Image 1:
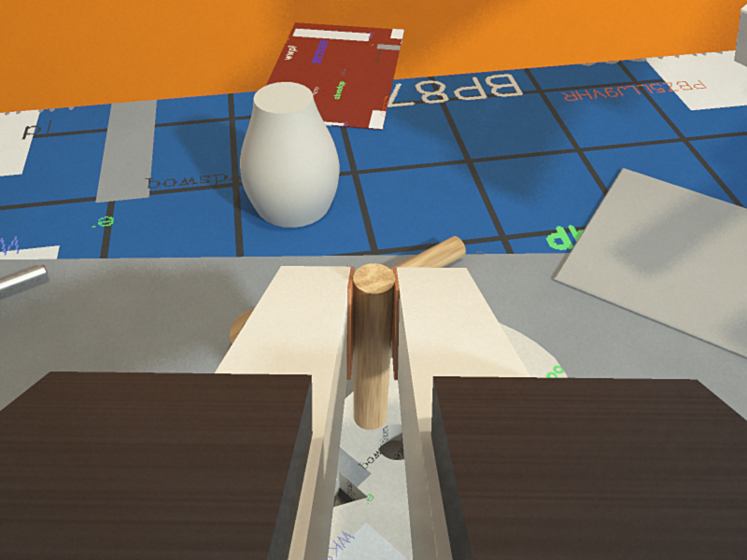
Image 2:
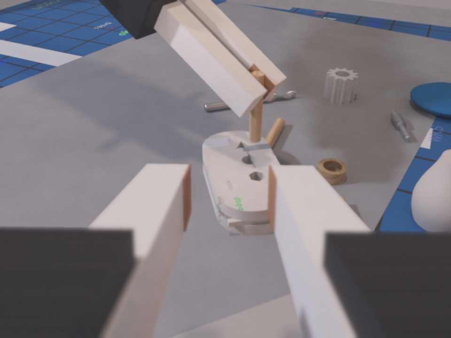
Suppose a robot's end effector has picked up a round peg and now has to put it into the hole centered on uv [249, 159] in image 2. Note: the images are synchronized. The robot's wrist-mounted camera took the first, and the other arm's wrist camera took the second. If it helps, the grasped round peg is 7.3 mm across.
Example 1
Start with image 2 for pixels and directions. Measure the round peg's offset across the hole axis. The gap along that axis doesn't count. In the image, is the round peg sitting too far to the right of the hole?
Yes
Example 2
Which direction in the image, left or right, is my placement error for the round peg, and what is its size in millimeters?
Right, 3 mm
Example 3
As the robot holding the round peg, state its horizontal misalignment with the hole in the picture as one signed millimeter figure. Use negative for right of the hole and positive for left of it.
-3 mm
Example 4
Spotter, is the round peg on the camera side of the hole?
No
